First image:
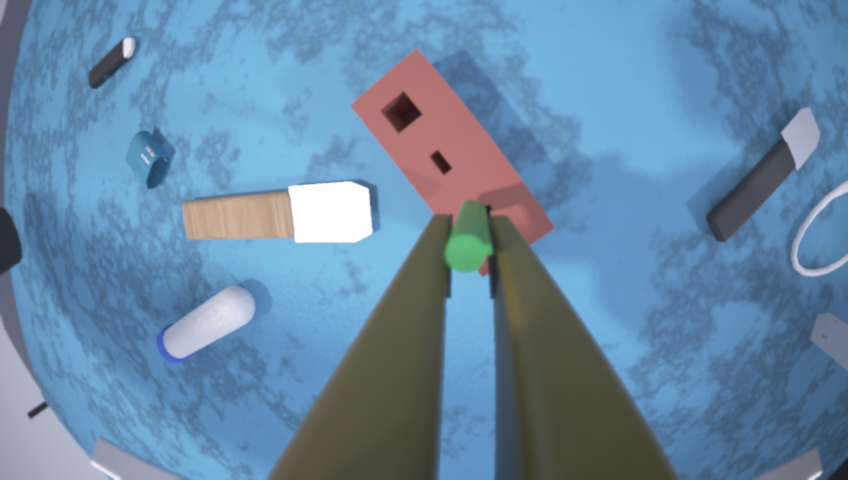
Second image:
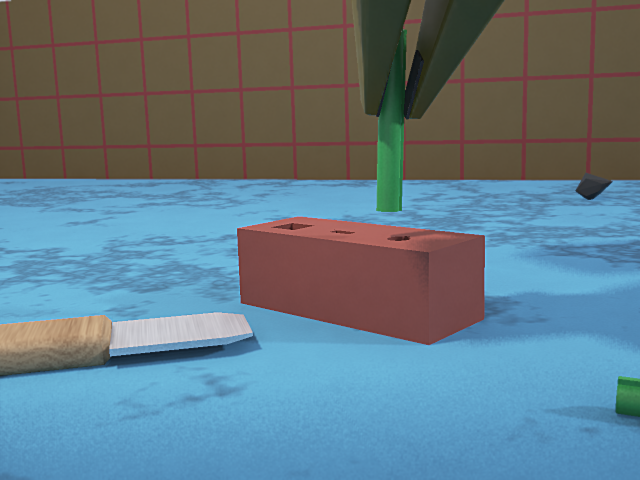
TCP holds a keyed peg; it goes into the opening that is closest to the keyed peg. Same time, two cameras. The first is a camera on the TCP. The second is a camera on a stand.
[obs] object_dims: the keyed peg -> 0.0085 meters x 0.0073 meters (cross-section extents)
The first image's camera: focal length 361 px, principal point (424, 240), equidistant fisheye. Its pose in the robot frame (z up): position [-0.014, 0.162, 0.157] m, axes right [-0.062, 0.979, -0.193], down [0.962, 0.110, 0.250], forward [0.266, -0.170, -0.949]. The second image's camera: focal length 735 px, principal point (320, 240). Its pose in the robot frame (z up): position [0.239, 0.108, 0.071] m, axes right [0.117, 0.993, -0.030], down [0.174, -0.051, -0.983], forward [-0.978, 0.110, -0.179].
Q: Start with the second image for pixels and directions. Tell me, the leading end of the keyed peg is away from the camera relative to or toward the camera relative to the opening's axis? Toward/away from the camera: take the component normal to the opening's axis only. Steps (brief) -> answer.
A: Leading end at (387, 210), opening at (398, 238)
Gap along the axis ≈ 8.8 mm
Pushed straight in, it lands at (387, 237)
Its miss has a component of 1.2 px away from the camera
Scale that way ≈ 0.55 px/mm
Offset = 1.2 / 0.55 = 2.2 mm
Final answer: Away
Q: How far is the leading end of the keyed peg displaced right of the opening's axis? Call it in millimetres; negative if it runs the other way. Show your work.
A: Leading end at (387, 210), opening at (398, 238)
Gap along the axis ≈ 8.8 mm
Pushed straight in, it lands at (387, 237)
Its miss has a component of 11.0 px left
Scale that way ≈ 3.1 px/mm
Offset = 11.0 / 3.1 = 3.5 mm
Final answer: -3.5
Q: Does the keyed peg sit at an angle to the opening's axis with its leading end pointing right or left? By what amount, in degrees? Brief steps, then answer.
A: Leading end at (387, 210)
30 mm back along its center line: (389, 117)
If it were straight, that would be at (386, 117)
The difference has a component of 3.6 px right
At about 3.17 px/mm, that's 3.6 / 3.17 = 1.1 mm
Its tail end leans asin(1.1 / 30) = 2° that way, so its leading end points left
Final answer: Left, 2°
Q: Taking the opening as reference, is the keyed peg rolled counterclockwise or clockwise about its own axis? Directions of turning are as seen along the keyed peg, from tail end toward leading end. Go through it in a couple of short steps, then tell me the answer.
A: Across its leading end, its midline runs from (376, 211) to (398, 210)
Matched to the opening, that would run from (379, 211) to (395, 210)
So it's rolled about 24° clockwise
Final answer: Clockwise
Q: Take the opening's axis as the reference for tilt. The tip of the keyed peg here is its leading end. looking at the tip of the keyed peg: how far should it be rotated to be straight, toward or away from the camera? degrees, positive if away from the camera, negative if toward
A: +3°
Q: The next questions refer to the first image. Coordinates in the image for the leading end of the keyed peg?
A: (470, 210)
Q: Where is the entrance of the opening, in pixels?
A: (480, 214)
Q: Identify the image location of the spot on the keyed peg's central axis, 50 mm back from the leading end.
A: (466, 245)
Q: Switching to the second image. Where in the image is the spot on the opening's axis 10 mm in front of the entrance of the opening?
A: (398, 207)
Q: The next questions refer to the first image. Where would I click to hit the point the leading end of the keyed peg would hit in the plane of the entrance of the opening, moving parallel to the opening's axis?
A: (472, 206)
